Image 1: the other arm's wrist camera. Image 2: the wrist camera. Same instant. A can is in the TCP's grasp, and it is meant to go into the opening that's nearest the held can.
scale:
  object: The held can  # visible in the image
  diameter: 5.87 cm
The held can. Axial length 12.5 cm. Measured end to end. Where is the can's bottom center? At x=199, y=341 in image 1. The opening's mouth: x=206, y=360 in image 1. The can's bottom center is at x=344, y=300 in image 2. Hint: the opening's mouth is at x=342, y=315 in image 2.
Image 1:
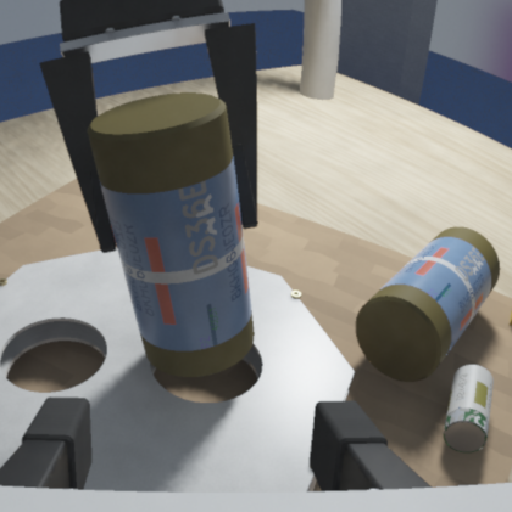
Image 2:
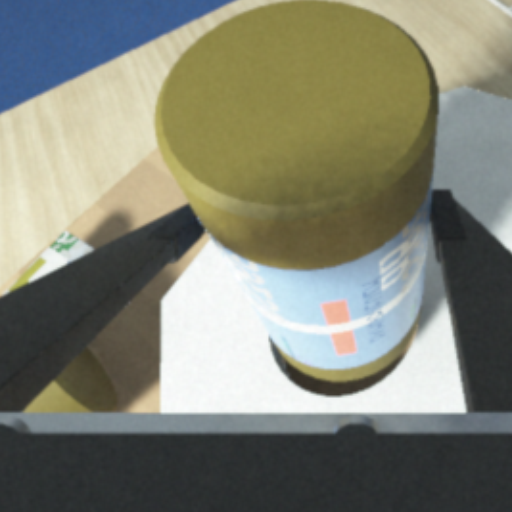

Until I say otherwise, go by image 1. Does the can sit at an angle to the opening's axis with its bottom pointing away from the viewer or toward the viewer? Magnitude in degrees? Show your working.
If it were straight, the can would be seen about 48° from end-on
It's seen about 51° from end-on
Its top leans 51 - 48 = 3° away from the viewer, so its bottom points toward the viewer
Final answer: Toward, 3°

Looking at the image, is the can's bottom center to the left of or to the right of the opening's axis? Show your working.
Bottom at x=199, y=341, opening at x=206, y=360
Gap along the axis ≈ 14.1 mm
Pushed straight in, it lands at x=198, y=361
Its miss has a component of 7.9 px to the left
Scale that way ≈ 1.83 px/mm
Offset = 7.9 / 1.83 = 4.3 mm
Final answer: Left

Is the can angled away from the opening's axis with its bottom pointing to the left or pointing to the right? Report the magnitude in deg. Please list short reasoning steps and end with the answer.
Bottom at x=199, y=341
50 mm back along its center line: x=184, y=261
If it were straight, that would be at x=202, y=263
The difference has a component of 18.5 px to the left
At about 2.1 px/mm, that's 18.5 / 2.1 = 8.8 mm
Its top leans asin(8.8 / 50) = 10° that way, so its bottom points to the right
Final answer: Right, 10°
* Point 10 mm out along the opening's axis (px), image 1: x=207, y=347
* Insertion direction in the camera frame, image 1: [-0.01, 0.72, 0.70]
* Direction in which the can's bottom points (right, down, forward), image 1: [0.16, 0.74, 0.65]
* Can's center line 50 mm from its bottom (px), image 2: x=332, y=245
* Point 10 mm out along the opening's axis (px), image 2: x=336, y=305
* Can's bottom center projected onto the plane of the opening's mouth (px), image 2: x=353, y=315
